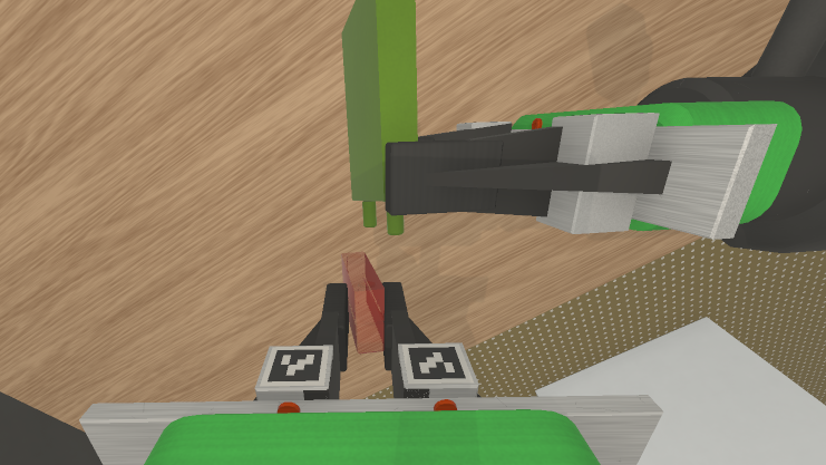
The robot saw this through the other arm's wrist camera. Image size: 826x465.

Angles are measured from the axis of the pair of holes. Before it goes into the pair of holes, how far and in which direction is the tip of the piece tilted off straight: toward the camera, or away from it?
8° toward the camera

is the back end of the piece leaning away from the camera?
yes

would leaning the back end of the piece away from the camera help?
no

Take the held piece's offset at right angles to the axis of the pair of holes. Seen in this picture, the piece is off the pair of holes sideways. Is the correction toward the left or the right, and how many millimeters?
Toward the left, 8.1 mm

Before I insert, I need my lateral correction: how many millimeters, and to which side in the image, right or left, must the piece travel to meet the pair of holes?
8.1 mm, left

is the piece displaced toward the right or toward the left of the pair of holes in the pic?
toward the right
